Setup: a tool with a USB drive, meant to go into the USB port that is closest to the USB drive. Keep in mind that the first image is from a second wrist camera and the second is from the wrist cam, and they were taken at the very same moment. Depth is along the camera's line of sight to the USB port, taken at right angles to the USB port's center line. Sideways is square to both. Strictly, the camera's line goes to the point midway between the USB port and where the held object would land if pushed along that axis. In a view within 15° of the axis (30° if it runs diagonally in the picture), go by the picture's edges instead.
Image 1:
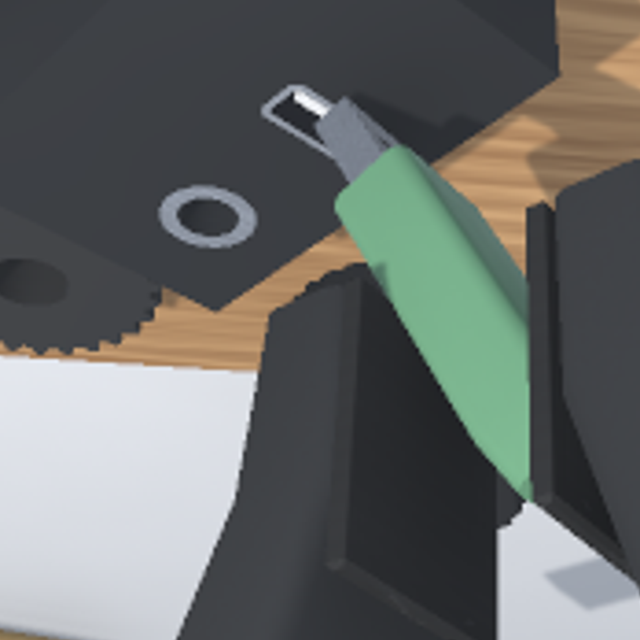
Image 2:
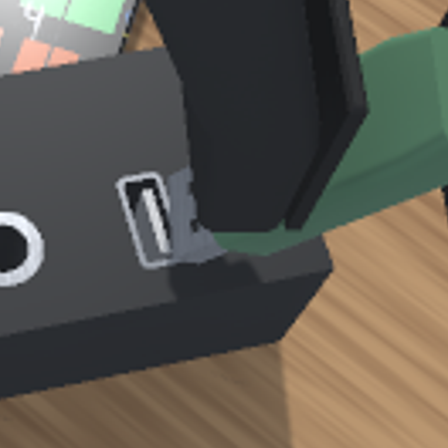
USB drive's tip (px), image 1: [362, 138]
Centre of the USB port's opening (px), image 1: [327, 128]
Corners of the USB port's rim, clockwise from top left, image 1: [267, 111], [296, 88], [385, 144], [355, 165]
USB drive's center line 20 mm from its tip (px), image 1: [439, 256]
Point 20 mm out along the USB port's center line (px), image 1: [319, 279]
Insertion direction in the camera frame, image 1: [-0.02, -0.83, 0.56]
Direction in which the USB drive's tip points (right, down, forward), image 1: [-0.43, -0.66, 0.62]
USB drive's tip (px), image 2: [182, 220]
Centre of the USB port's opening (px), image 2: [151, 219]
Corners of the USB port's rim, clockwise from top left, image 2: [122, 183], [155, 177], [180, 256], [146, 263]
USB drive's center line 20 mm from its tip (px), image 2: [277, 176]
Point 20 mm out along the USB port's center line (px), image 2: [174, 157]
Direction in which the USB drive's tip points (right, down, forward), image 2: [-0.44, 0.33, 0.84]
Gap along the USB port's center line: 2.6 mm
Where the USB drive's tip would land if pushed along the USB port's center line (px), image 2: [179, 227]
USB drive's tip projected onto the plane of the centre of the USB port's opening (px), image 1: [363, 120]
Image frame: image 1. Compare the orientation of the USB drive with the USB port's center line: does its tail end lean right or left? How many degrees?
23° right
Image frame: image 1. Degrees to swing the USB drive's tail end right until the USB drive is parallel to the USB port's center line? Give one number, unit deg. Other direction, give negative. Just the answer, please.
-23
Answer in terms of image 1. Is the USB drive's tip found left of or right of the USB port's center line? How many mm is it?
3.7 mm right
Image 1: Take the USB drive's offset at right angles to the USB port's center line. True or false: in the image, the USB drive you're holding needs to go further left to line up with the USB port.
True
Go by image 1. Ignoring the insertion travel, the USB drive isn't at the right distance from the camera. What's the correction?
Move it farther from the camera.
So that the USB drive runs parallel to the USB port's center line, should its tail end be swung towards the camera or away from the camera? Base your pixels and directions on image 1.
Away
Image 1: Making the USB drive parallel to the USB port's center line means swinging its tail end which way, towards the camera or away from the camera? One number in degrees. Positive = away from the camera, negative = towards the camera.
+12
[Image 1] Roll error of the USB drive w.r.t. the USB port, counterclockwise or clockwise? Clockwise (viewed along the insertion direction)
Clockwise
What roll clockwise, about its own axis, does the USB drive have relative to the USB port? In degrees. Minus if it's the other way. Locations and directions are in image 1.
+12
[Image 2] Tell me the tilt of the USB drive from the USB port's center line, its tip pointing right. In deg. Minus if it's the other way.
-25
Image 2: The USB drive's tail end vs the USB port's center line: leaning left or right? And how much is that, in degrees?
25° right
